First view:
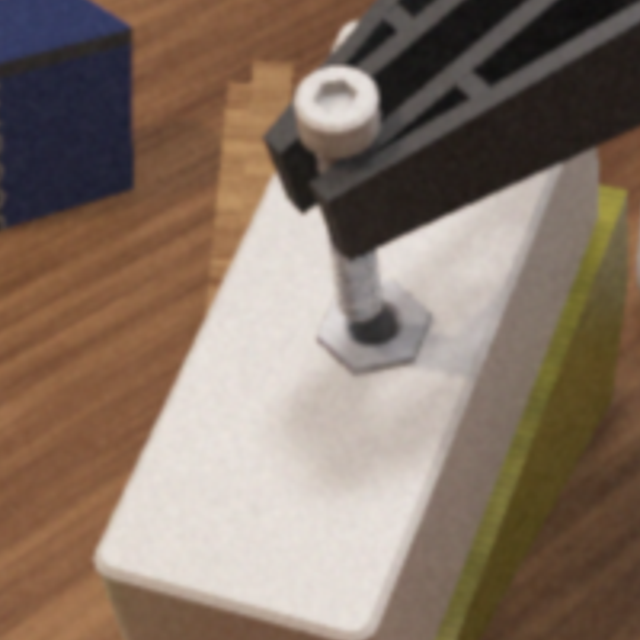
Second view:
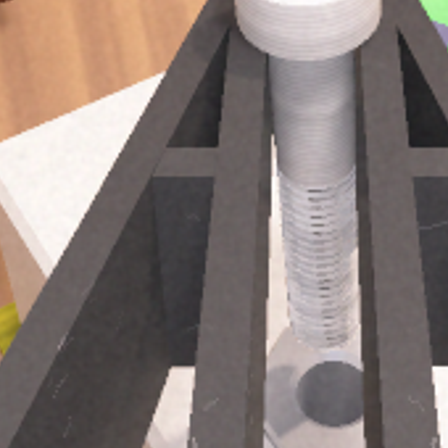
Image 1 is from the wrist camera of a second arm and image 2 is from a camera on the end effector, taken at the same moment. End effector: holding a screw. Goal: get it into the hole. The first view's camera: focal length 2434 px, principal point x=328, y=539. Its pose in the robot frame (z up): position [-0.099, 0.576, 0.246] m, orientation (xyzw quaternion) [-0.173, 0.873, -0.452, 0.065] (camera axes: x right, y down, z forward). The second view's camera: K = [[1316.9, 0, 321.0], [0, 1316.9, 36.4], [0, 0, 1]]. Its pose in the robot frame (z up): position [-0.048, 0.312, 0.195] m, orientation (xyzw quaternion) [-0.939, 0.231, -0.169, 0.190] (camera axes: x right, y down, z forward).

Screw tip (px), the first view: x=359, y=303
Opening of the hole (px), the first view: x=373, y=323
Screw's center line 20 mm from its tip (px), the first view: x=348, y=205
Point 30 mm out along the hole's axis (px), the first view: x=349, y=172
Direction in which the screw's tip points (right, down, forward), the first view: [0.08, 0.50, 0.86]
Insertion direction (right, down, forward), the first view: [0.11, 0.52, 0.85]
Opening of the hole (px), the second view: x=334, y=388
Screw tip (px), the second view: x=325, y=322
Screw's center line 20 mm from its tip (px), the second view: x=316, y=160
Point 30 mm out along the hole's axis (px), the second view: x=338, y=147
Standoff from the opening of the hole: 6.7 mm
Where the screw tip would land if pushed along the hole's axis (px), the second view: x=324, y=368
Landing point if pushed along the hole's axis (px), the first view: x=364, y=334
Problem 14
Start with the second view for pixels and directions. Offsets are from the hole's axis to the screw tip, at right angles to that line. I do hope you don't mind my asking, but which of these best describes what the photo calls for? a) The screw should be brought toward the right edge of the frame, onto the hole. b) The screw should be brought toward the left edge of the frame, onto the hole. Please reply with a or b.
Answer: a
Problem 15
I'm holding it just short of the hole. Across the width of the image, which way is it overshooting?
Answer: To the left.
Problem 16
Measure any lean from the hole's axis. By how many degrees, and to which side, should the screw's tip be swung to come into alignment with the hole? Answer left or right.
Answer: 2.0 degrees, left
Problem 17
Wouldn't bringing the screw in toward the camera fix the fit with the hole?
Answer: Yes
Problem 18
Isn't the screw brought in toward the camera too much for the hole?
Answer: No
